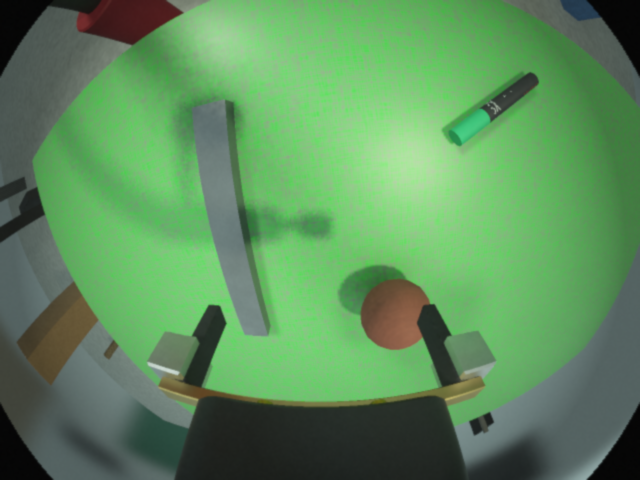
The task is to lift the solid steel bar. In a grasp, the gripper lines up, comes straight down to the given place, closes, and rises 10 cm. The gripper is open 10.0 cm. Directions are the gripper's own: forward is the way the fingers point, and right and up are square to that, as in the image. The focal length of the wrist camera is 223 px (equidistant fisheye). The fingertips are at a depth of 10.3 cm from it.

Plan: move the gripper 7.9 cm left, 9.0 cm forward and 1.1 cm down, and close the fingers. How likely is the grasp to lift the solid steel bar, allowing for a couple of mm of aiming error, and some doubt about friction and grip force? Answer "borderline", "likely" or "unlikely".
likely

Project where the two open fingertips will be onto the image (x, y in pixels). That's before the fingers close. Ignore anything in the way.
(187, 248) and (287, 249)
